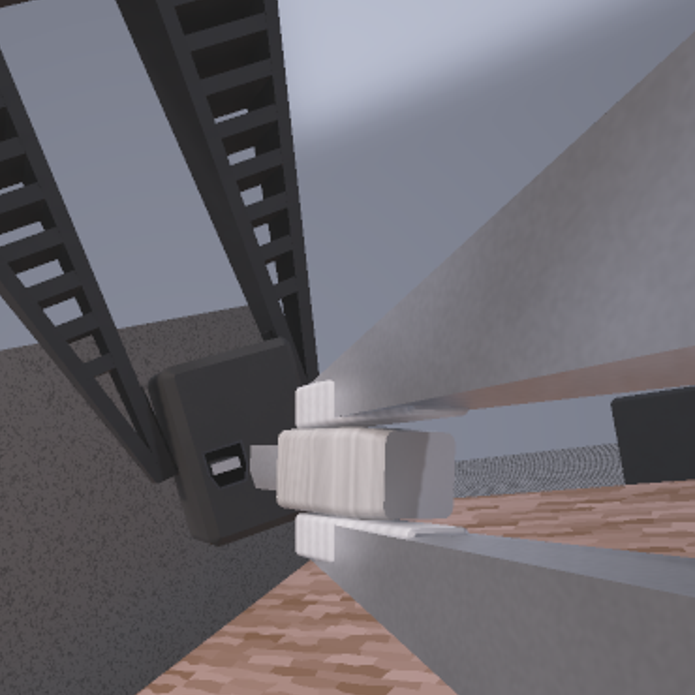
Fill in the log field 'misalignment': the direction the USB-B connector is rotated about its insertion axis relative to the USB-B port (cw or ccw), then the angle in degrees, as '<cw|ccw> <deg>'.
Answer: cw 18

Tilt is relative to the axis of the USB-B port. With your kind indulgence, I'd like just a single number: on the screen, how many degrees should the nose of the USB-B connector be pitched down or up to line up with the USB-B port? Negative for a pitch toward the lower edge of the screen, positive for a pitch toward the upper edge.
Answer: -2°

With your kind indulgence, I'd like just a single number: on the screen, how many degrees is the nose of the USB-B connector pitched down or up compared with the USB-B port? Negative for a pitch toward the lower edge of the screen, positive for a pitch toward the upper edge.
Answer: +2°

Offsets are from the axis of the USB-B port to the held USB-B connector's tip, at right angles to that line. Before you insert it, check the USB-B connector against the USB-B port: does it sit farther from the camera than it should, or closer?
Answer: Closer

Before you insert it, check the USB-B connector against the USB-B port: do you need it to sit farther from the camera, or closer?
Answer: Farther

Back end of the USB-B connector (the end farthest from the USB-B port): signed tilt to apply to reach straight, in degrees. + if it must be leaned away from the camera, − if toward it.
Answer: -6°

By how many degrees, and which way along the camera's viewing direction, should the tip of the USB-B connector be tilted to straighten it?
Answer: 6° away from the camera

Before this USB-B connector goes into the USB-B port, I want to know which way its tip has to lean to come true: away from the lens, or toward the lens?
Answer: Away from the lens
